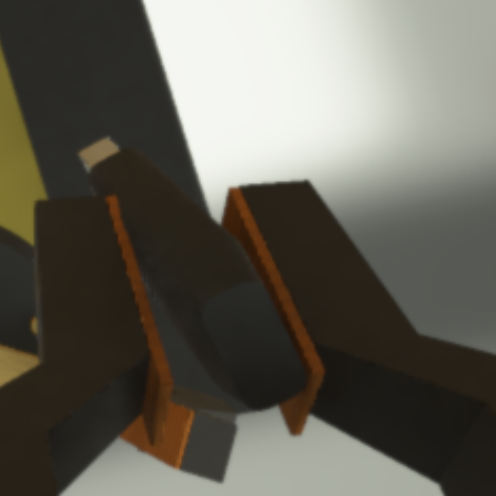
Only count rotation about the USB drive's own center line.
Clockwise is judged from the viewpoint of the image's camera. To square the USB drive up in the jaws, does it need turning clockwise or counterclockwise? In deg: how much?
Clockwise, 25°
